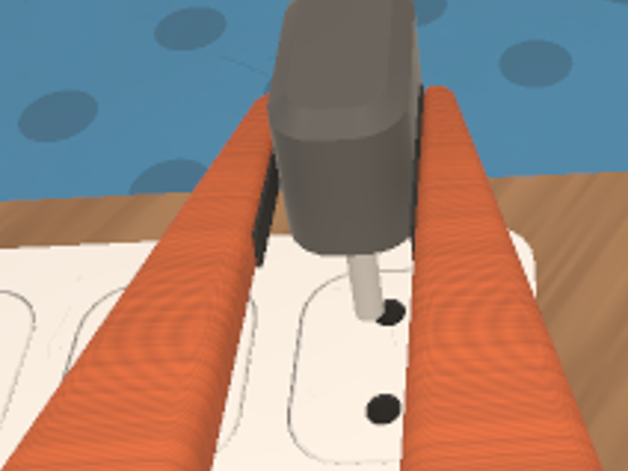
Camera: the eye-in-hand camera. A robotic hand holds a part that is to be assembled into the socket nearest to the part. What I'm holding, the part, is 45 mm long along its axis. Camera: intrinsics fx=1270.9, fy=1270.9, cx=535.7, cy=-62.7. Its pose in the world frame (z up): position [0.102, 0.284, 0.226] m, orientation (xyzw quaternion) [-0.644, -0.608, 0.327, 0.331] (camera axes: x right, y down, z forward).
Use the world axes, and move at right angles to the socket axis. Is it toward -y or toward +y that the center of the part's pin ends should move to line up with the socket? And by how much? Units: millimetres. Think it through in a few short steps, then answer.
Move to the right ≈ 0.0 mm, along [-0.16, 0.99, 0.00]
Move further from the camera ≈ 0.0 mm, along [-0.99, -0.16, 0.00]
y: 0.0 × 0.99 + 0.0 × -0.16 = 0.0 mm
=> 0.0 mm
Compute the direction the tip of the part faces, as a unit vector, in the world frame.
[0.00, 0.00, -1.00]
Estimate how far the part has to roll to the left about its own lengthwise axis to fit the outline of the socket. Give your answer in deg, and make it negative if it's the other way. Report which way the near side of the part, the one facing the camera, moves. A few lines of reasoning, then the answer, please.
Across its tip, its midline runs from (360, 262) to (387, 261)
Matched to the socket, that would run from (360, 262) to (387, 261)
So it's rolled about 0°
=> 0
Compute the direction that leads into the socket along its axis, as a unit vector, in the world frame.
[0.00, 0.00, -1.00]
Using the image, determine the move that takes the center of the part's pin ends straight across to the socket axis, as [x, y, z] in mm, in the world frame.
[0.0, 0.0, 0.0]
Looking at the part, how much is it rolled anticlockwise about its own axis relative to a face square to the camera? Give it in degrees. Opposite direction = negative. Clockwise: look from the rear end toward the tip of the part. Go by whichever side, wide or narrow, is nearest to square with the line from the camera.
-9
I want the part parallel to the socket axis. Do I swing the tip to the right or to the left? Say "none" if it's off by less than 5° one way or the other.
none
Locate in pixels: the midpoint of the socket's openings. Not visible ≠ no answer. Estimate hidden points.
(386, 359)
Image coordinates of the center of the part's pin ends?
(373, 262)
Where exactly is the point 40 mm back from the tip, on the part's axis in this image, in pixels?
(345, 64)
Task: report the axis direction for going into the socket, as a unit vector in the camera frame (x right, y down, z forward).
[0.02, 0.82, 0.57]
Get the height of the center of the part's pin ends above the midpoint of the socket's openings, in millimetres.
23.6 mm
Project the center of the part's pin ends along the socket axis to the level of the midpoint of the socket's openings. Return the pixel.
(386, 359)
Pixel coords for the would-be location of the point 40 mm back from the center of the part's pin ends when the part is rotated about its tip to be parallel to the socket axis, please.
(346, 63)
